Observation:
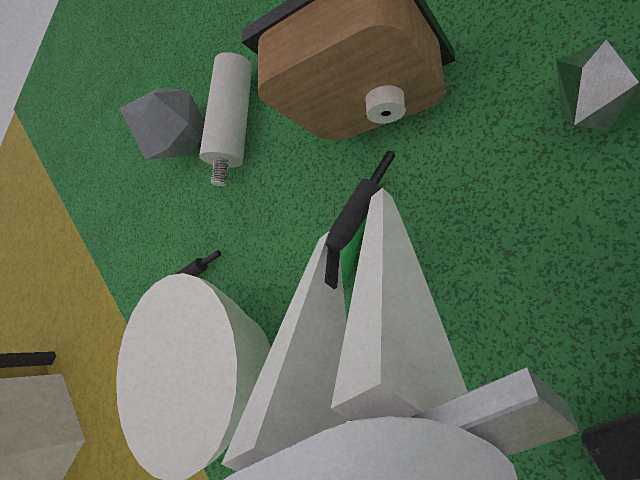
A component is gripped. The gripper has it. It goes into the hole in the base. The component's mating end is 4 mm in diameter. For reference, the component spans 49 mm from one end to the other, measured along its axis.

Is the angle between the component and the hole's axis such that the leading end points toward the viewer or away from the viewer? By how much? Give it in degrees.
11 deg away

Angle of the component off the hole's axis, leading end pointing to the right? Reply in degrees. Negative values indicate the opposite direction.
+32

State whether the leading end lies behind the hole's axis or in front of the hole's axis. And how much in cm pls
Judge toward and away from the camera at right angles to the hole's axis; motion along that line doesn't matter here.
0.2 cm behind

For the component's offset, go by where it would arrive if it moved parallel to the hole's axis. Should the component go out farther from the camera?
No

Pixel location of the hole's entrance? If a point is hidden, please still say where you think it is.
(385, 113)

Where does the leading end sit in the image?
(391, 152)

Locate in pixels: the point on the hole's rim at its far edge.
(386, 116)

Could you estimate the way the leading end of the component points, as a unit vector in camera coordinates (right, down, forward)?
[0.52, -0.82, 0.26]

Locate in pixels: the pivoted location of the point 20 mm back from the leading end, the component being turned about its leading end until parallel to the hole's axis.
(395, 197)

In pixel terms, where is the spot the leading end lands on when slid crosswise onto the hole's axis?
(389, 150)

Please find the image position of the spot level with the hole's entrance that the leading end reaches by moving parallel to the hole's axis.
(388, 116)
